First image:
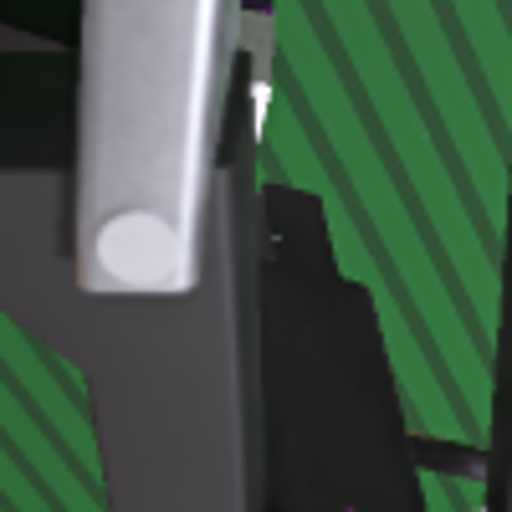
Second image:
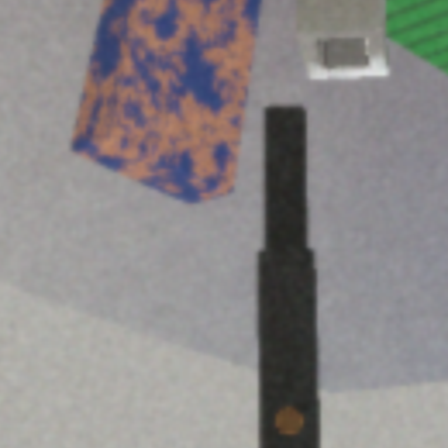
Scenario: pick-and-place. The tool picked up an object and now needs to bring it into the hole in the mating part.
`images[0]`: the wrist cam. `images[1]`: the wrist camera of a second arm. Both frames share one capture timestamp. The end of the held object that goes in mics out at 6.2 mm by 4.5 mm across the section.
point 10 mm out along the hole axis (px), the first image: (205, 163)
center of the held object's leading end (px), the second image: (285, 114)
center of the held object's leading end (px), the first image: (284, 205)
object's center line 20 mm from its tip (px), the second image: (287, 297)

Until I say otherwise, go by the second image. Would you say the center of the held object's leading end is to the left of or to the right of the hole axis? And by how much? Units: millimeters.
left, 6 mm

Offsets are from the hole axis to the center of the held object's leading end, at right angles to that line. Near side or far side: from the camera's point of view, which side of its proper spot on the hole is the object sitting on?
Far side

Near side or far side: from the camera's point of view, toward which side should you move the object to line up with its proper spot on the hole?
Near side
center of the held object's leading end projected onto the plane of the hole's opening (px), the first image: (284, 194)
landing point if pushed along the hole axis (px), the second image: (285, 97)

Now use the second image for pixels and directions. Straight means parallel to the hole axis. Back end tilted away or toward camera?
away

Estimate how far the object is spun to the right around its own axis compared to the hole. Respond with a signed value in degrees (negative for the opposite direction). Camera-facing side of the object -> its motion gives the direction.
6.7

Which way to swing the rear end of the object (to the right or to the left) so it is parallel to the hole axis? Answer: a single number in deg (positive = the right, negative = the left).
-1.1
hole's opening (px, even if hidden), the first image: (210, 113)
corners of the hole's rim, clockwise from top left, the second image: (316, 40), (364, 37), (369, 68), (324, 70)
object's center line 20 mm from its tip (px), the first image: (307, 320)
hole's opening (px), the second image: (343, 54)
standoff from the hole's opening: 2 mm
